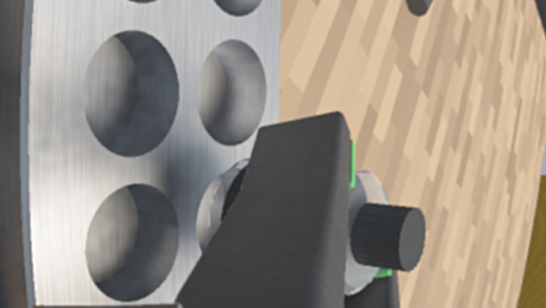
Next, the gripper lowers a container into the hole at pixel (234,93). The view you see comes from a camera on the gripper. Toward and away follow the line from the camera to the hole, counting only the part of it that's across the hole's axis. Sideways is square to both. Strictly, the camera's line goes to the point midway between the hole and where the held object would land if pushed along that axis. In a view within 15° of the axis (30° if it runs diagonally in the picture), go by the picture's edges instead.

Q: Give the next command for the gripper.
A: Move the container 0.033 m up in the image and 0.007 m farther from the camera. Then guide it straight in.
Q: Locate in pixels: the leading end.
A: (242, 212)
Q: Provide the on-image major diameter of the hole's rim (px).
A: 107 px
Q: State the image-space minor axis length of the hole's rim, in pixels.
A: 70 px
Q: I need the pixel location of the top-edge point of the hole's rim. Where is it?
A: (241, 40)
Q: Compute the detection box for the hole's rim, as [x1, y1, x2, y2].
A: [196, 39, 266, 146]
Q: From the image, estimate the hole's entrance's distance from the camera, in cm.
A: 18.4 cm
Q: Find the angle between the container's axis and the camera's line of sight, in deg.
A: 52 deg
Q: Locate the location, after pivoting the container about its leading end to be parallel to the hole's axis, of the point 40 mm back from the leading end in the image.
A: (378, 236)
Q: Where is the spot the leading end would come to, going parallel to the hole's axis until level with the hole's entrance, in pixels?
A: (203, 204)
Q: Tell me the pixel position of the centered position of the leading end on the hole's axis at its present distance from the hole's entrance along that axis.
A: (272, 95)
